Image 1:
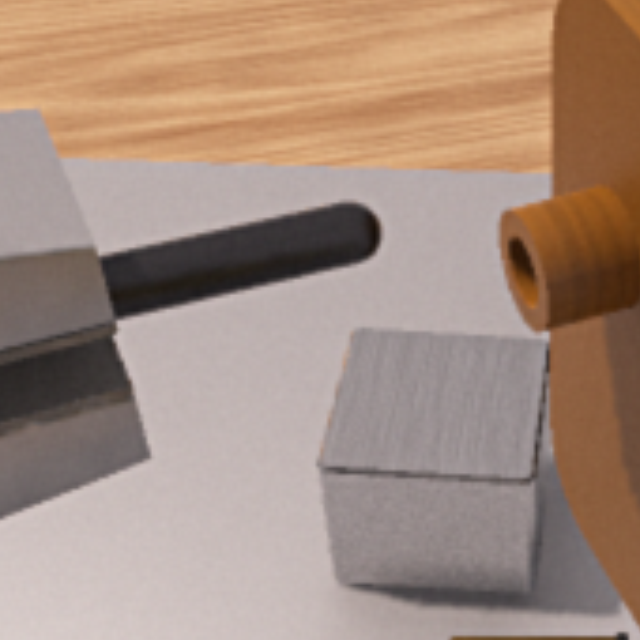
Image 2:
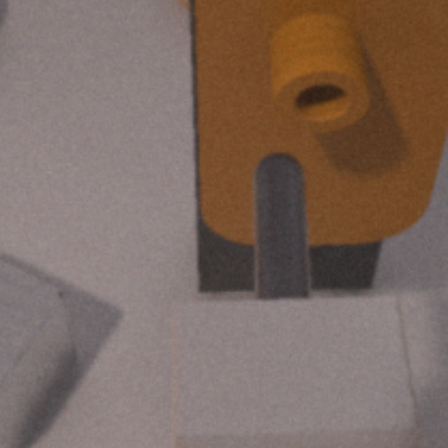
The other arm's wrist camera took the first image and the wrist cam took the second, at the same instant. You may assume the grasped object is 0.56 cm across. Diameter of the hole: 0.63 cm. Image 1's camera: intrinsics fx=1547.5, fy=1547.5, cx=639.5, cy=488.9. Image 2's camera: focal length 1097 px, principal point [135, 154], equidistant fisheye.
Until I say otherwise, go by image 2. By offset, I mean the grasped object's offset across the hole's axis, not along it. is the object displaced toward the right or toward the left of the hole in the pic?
toward the left

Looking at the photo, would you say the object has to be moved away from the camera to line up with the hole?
Yes

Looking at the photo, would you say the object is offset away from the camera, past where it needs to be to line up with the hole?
No

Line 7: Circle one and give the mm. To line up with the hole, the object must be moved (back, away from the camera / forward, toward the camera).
Back, away from the camera, 5 mm
